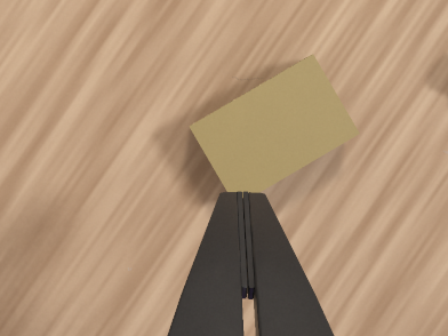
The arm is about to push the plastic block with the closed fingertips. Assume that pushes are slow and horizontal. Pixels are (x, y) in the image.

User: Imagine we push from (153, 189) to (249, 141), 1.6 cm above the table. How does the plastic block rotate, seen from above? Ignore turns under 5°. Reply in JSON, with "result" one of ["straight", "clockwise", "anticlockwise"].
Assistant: {"result": "straight"}
